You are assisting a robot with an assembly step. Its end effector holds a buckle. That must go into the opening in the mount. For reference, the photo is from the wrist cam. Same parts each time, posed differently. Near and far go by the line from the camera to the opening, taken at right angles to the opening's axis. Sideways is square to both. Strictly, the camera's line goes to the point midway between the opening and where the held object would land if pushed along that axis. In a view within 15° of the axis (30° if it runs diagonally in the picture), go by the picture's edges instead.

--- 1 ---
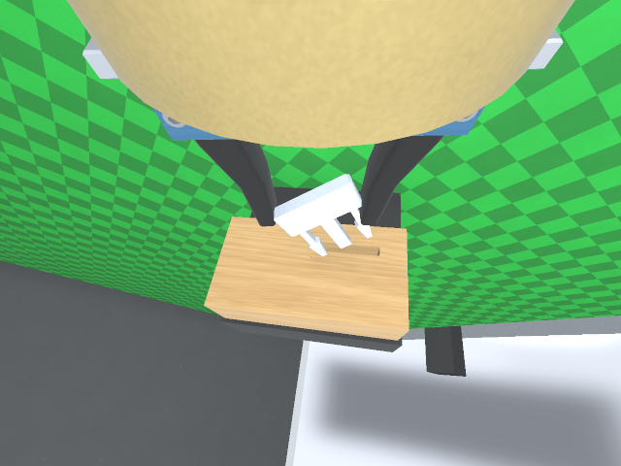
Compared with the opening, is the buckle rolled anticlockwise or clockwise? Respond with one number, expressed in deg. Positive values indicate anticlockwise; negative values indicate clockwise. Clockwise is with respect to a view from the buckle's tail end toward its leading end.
20
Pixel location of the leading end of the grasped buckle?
(345, 243)
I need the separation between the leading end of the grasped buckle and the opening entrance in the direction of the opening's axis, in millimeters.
5.0 mm

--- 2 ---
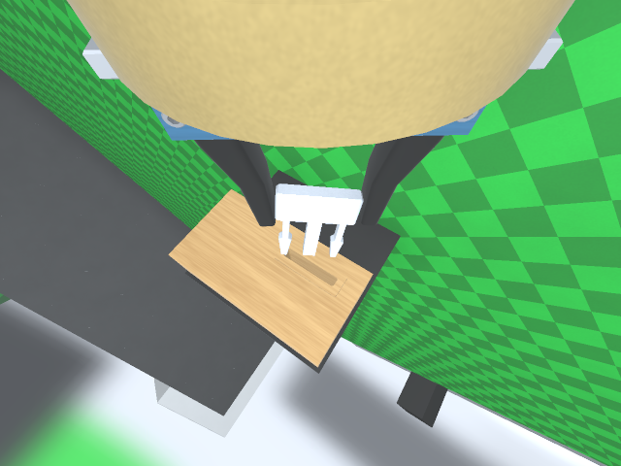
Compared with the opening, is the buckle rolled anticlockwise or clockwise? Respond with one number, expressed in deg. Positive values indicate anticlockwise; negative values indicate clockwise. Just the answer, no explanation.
34
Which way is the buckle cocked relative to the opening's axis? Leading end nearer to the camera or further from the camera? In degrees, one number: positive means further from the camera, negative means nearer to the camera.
-10
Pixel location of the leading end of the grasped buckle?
(308, 252)
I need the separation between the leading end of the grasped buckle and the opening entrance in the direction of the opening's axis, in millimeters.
9.3 mm

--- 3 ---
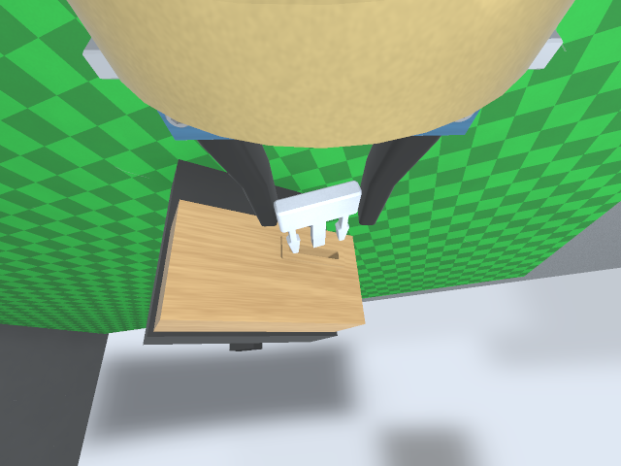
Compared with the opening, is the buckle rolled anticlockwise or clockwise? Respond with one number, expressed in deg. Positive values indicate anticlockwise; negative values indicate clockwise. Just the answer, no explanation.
12
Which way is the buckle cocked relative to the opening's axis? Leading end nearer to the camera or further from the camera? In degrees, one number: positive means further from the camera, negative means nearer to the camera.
26
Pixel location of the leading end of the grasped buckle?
(317, 242)
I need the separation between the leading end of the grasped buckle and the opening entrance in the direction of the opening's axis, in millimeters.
7.9 mm

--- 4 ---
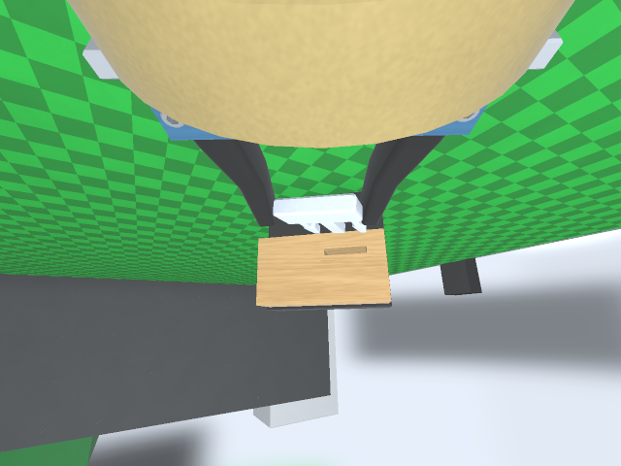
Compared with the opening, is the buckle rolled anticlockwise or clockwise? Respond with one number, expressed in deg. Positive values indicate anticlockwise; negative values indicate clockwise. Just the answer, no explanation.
-6
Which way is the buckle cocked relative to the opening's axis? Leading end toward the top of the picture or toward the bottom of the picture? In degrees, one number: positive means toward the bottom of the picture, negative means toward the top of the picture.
-4
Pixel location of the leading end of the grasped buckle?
(339, 228)
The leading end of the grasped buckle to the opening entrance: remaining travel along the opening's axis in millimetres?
Can't tell exactly from nearly end-on: about 60 to 83 mm. A side view would settle it.

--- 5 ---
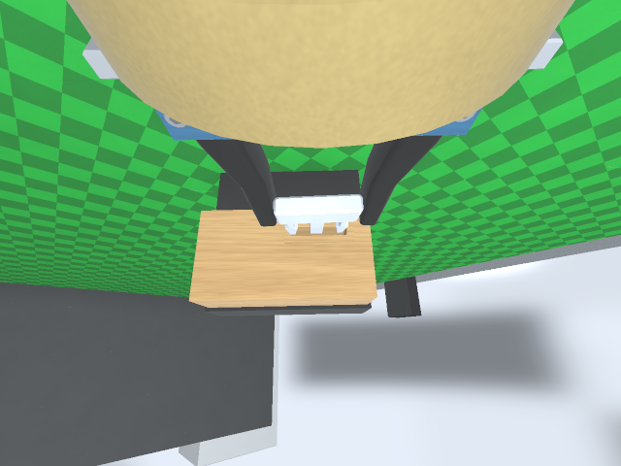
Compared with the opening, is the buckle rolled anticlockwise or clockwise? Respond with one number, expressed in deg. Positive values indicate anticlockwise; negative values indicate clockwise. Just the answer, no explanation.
1
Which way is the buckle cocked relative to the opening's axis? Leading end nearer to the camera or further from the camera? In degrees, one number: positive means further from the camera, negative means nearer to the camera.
9
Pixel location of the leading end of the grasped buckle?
(316, 229)
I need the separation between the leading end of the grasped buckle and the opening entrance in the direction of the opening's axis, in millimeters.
10.8 mm

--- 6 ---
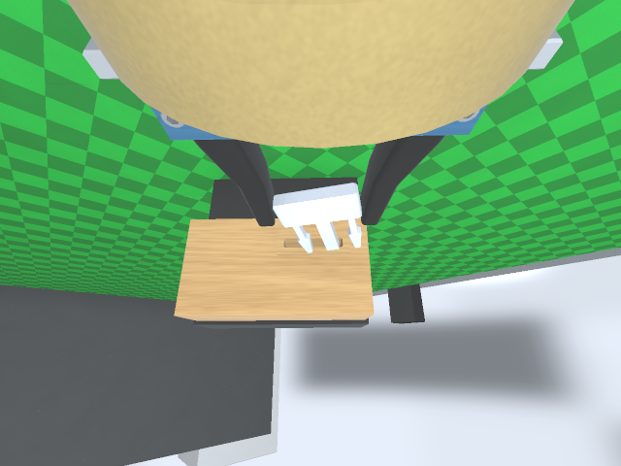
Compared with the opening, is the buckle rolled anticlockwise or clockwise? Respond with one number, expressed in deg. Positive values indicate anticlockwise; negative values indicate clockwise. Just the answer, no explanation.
0
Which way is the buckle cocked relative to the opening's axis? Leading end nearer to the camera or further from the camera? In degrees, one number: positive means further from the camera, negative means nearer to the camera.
-9
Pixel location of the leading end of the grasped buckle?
(333, 246)
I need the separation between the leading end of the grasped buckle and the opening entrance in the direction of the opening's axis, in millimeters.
5.9 mm
